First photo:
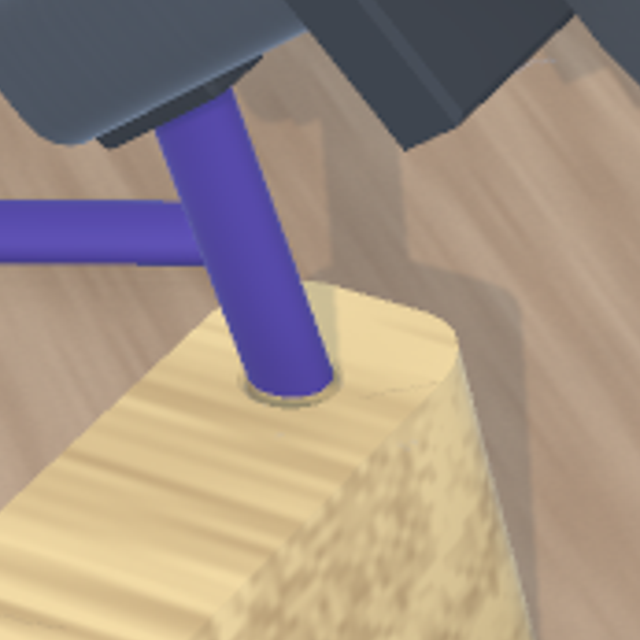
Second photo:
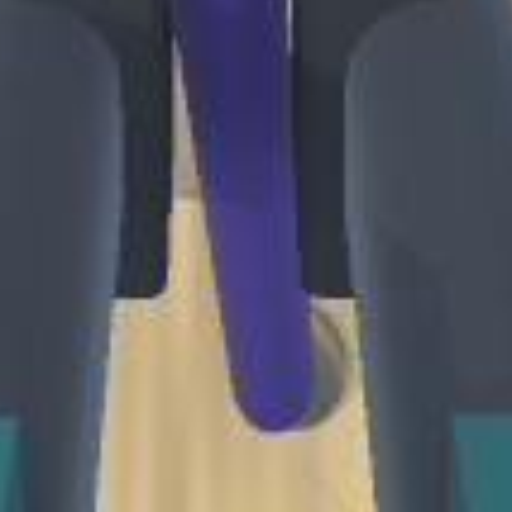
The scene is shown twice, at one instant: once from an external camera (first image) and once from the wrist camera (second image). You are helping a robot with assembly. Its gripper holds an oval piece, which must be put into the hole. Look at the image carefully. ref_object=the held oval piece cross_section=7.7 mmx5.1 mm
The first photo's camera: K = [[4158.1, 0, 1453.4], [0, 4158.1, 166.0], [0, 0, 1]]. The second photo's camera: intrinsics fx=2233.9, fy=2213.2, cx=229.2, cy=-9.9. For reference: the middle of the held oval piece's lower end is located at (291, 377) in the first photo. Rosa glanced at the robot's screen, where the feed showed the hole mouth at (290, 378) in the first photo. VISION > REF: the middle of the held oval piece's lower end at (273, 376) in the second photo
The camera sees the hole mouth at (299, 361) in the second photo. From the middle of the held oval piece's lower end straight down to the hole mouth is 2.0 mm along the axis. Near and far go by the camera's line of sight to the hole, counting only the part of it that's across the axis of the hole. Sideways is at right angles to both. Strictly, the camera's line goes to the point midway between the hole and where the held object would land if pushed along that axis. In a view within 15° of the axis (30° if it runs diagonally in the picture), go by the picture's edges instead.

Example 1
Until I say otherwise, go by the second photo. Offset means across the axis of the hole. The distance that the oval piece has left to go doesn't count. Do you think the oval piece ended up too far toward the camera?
Yes
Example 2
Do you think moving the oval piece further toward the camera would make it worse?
Yes
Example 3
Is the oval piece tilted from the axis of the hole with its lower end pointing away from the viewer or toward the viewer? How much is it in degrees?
0 deg
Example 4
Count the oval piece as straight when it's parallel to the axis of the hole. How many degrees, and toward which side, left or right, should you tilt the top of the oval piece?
3 degrees, right
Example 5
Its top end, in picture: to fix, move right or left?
right
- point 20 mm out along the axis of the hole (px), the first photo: (231, 179)
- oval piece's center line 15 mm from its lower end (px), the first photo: (239, 235)
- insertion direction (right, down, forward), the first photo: [0.06, 0.79, 0.61]
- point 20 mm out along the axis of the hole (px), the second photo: (307, 211)
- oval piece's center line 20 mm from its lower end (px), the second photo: (255, 225)
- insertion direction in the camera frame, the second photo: [0.00, 0.55, 0.84]
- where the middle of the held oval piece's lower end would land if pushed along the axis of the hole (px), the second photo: (273, 389)
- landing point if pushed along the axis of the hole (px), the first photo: (297, 396)
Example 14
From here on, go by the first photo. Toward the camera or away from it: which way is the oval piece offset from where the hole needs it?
Toward
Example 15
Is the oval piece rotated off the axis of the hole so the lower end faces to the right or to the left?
right
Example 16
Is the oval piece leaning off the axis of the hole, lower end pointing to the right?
yes
